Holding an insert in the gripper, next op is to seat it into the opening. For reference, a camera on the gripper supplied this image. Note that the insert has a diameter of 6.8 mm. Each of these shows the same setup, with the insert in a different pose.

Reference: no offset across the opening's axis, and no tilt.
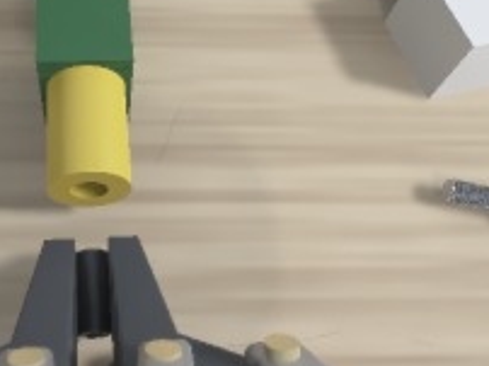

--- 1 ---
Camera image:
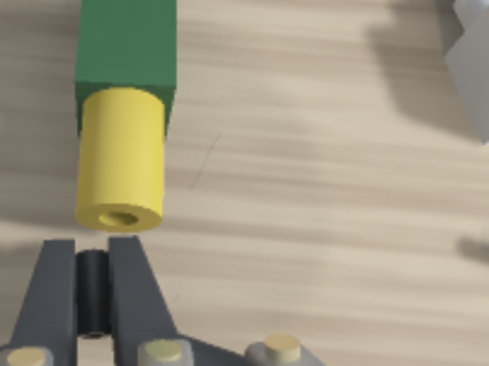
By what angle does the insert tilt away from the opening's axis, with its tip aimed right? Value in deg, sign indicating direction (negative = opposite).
-4
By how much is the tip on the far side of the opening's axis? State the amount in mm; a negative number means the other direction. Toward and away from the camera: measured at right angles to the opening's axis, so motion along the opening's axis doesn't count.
1.6
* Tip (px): x=92, y=253
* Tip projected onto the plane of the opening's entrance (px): x=94, y=220
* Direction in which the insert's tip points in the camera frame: [-0.04, -0.90, 0.43]
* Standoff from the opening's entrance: 7.5 mm

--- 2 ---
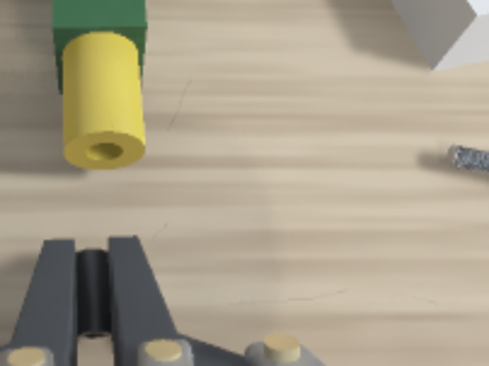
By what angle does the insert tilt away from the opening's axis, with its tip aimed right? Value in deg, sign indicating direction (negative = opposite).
0
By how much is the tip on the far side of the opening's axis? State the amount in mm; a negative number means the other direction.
0.3
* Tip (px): x=91, y=253
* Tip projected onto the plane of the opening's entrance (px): x=88, y=153
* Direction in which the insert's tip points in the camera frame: [-0.06, -0.88, 0.46]
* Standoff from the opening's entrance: 24.3 mm

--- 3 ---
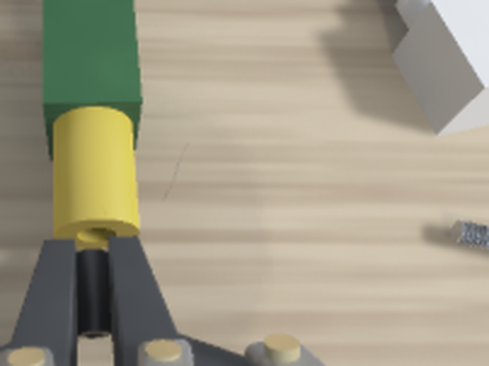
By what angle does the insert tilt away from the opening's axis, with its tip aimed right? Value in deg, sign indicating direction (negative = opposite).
0
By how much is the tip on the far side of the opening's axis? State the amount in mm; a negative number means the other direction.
-2.0
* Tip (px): x=91, y=253
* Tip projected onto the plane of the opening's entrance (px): x=91, y=232
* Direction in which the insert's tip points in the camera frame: [-0.06, -0.88, 0.46]
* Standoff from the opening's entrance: 4.9 mm
